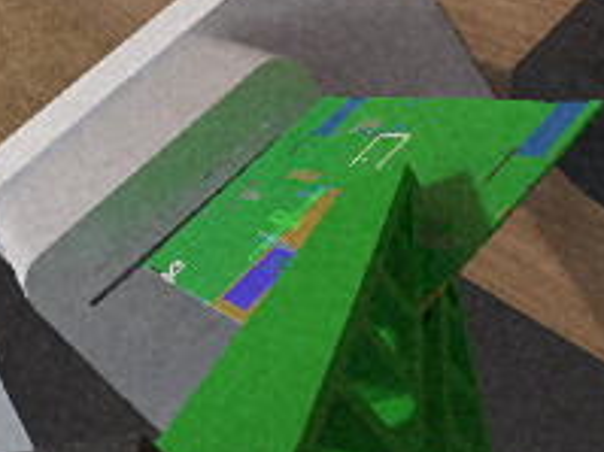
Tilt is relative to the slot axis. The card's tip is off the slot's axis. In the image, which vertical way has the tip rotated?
Down

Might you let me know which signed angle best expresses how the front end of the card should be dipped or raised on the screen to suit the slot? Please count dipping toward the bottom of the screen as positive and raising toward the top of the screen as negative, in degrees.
-9°

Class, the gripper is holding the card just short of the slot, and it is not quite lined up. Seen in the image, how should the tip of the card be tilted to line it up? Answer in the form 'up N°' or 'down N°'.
up 9°

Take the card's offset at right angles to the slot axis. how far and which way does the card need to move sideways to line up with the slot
10.4 mm left

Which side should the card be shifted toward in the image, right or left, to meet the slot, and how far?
Left, 10.4 mm

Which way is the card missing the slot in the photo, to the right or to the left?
It's missing it to the right.

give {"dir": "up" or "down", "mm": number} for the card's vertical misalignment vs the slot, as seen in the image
{"dir": "up", "mm": 8.8}

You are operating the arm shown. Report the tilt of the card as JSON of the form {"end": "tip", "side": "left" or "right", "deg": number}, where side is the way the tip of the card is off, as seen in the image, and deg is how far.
{"end": "tip", "side": "left", "deg": 2}

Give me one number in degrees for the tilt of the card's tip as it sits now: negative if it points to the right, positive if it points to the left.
+2°

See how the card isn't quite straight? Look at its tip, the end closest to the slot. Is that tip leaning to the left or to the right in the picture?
Left
